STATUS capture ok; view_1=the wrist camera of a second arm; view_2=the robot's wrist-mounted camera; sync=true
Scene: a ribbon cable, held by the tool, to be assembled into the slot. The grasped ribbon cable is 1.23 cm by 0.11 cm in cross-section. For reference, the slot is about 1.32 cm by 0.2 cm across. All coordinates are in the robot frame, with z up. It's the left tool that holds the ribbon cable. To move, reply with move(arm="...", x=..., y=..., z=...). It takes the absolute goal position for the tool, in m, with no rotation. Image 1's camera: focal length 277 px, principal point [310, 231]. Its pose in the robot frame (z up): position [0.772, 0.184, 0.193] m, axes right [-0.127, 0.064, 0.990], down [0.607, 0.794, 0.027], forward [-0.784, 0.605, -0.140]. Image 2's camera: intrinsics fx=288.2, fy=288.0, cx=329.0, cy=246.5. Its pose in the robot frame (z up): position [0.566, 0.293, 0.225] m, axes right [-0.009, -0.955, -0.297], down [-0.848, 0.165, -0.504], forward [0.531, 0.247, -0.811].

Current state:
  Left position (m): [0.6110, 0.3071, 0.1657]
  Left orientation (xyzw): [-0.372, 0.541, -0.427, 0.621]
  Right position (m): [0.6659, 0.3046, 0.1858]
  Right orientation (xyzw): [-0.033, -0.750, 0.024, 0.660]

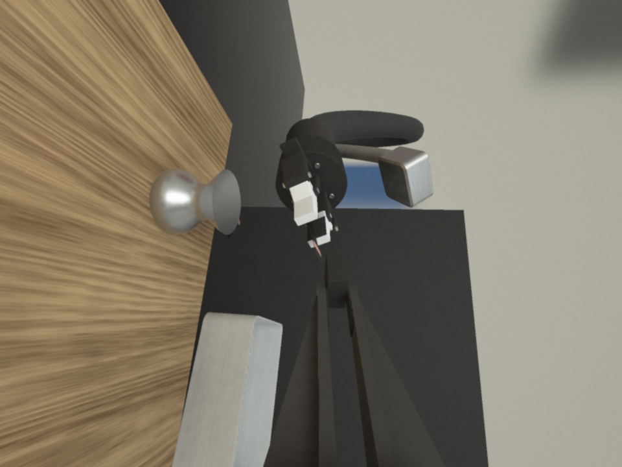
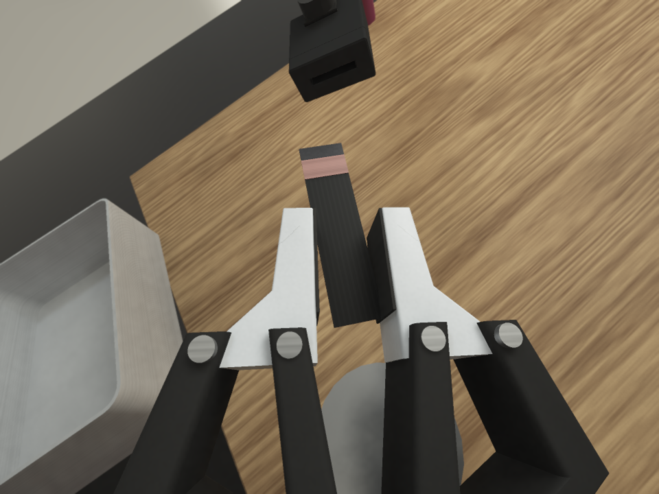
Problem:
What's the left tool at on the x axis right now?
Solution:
0.6110
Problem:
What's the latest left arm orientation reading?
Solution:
[-0.372, 0.541, -0.427, 0.621]
